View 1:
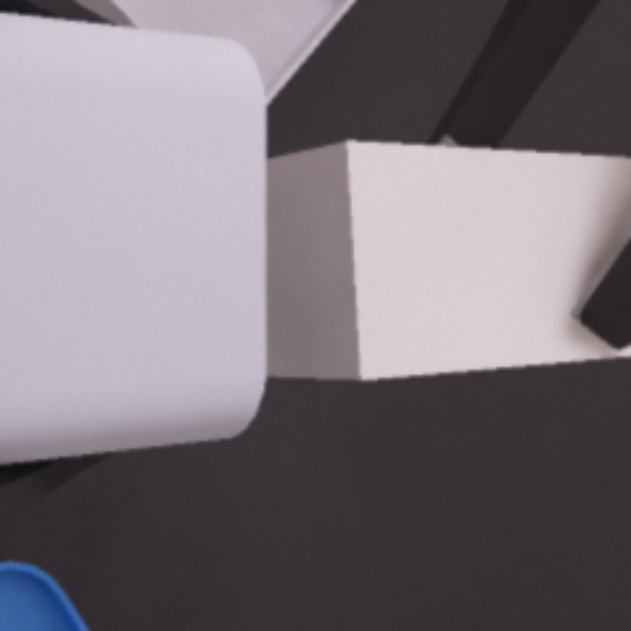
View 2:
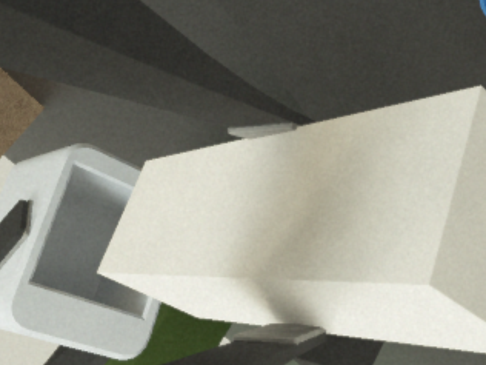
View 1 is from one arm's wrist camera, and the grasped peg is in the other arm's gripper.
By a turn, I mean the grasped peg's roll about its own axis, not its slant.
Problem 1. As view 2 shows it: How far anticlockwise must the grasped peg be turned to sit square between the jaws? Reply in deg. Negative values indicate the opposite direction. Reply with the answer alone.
+26

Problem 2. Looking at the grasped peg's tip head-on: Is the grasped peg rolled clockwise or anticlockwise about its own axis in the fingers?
anticlockwise

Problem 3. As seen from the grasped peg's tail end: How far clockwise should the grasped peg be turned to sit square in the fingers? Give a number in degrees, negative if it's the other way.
-26

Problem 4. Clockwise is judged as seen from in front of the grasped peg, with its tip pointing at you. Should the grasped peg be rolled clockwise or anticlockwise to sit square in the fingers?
clockwise

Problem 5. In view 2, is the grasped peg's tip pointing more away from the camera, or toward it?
away
